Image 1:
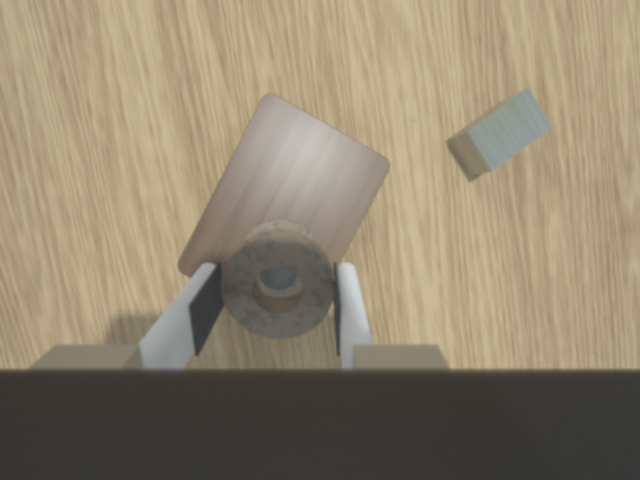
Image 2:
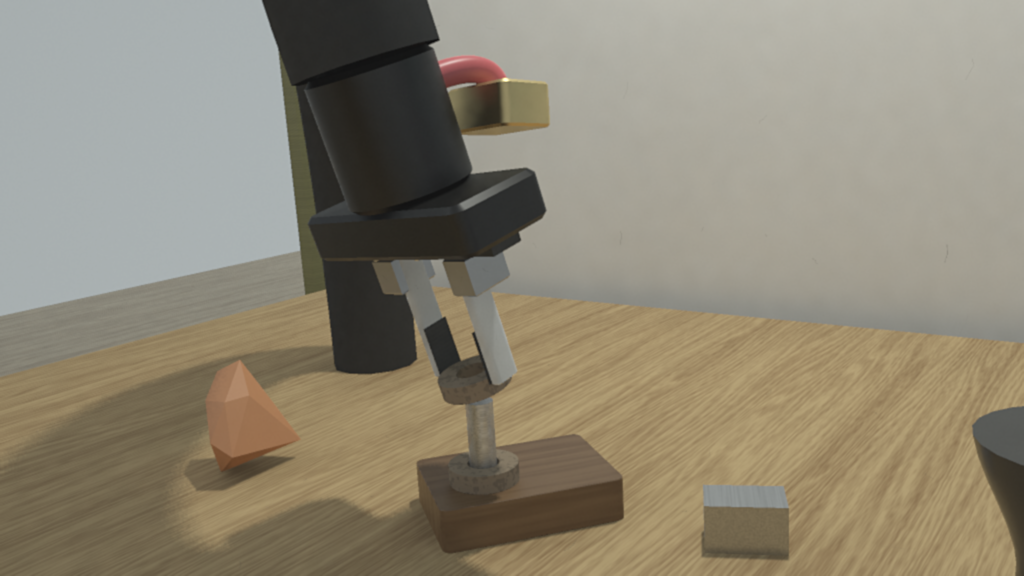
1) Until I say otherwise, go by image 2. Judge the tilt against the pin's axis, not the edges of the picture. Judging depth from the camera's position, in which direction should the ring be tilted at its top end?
Away from the camera's position
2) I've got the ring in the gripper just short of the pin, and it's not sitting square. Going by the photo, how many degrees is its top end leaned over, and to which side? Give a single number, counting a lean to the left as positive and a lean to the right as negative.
13.9°
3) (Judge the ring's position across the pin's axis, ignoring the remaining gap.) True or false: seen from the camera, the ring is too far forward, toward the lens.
True
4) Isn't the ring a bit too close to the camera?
Yes
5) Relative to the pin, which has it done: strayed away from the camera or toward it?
toward
